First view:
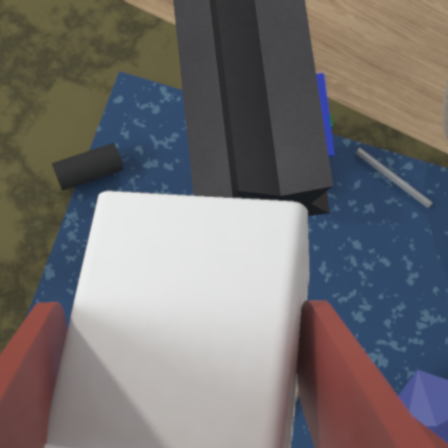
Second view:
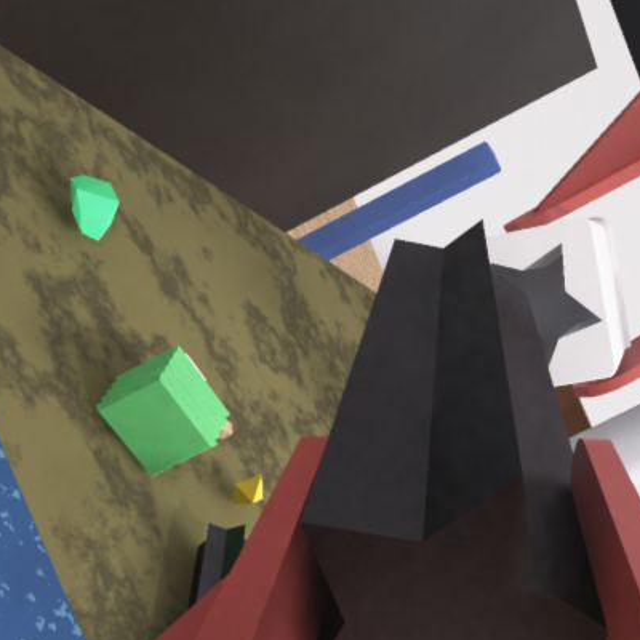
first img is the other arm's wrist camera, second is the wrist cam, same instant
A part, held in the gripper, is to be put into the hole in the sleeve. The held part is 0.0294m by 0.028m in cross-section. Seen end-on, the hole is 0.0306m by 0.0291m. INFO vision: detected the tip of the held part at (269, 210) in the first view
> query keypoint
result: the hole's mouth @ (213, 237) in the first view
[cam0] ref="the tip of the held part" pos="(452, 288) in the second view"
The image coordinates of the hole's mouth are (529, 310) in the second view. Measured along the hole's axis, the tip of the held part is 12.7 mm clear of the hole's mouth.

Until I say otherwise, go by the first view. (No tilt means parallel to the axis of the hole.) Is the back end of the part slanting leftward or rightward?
It slants leftward.

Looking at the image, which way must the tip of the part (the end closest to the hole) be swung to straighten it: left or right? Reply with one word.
left

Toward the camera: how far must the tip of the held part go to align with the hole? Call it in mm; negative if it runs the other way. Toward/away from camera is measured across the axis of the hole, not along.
11.4

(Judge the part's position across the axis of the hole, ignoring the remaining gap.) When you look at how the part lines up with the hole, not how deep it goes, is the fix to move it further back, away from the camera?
No

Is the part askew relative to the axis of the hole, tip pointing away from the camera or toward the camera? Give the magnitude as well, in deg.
7.7 degrees away

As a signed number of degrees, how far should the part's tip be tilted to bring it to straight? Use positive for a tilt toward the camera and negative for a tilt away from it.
+7.7°

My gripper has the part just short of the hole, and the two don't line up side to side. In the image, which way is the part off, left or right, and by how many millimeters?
Right, 10.0 mm

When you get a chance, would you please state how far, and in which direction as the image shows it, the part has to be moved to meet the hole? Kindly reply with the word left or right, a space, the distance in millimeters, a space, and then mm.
left 10.0 mm
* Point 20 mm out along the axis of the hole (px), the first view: (228, 143)
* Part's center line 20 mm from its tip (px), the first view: (258, 120)
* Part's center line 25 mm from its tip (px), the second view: (452, 320)
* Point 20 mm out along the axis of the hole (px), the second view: (515, 317)
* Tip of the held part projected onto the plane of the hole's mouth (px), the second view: (465, 285)
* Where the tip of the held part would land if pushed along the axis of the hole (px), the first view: (262, 266)
